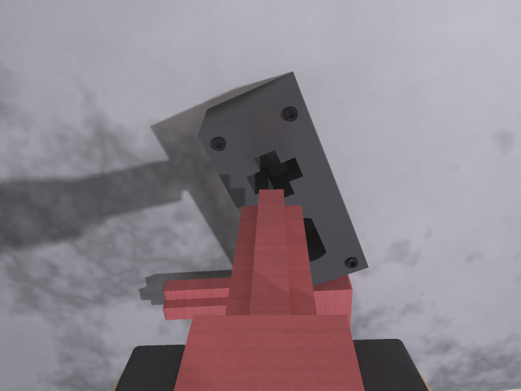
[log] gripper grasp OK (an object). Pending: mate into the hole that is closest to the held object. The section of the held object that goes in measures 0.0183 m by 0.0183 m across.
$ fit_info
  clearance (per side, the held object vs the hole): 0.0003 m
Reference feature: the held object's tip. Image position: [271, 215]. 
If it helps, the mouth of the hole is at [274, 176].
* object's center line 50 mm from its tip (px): [271, 328]
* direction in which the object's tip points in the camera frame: [0.03, -0.42, 0.91]
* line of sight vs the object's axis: 27 degrees
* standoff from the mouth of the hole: 23.0 mm
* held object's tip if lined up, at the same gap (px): [277, 209]
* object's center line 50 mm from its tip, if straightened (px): [279, 341]
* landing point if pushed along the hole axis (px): [270, 182]
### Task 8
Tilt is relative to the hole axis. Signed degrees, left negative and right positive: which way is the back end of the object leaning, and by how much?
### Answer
-2°
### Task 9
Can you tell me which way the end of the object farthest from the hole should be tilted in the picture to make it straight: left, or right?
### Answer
Right
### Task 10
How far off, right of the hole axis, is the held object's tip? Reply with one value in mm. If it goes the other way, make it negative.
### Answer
-1.8
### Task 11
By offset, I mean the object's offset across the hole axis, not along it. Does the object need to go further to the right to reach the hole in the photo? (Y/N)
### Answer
Y
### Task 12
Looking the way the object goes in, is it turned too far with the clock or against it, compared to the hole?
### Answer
With it
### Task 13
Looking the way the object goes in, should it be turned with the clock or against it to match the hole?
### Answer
Against it
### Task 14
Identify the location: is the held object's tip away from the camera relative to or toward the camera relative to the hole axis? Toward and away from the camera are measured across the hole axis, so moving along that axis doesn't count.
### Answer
away
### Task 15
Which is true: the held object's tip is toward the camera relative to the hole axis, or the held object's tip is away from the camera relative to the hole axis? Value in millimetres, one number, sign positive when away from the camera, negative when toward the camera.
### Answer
+2.2
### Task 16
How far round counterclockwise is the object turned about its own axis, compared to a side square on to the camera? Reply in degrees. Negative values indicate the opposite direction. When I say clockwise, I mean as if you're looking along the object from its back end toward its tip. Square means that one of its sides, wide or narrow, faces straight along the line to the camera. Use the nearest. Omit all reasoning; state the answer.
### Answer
+1
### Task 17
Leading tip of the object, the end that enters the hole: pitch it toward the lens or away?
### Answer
Toward the lens
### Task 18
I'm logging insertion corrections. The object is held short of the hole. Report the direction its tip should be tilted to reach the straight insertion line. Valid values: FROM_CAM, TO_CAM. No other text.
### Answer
TO_CAM
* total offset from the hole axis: 2.8 mm
